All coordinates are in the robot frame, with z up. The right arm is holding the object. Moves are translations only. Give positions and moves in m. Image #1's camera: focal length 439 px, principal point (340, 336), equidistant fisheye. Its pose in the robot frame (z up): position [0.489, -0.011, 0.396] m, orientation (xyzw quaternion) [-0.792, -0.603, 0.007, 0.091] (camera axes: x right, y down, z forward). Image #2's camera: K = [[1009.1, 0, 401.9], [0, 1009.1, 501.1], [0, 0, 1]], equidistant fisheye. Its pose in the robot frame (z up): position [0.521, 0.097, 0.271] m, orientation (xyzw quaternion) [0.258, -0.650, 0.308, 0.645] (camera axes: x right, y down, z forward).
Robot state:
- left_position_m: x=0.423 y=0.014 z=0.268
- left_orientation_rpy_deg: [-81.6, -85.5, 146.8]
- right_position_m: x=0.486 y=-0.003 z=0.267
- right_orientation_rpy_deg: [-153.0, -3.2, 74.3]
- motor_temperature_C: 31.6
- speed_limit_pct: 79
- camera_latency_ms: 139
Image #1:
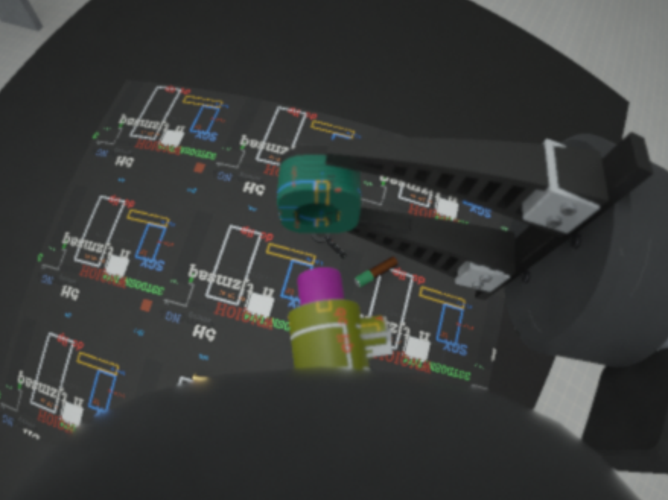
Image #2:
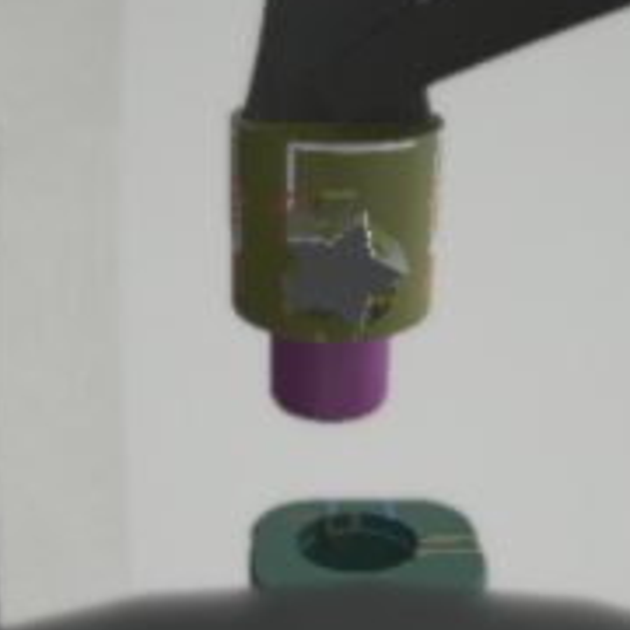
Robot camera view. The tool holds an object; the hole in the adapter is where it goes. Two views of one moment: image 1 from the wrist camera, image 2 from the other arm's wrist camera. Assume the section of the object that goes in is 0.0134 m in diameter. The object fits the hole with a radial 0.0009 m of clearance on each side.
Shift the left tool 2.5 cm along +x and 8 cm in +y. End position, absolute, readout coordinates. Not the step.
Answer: x=0.448 y=0.094 z=0.268
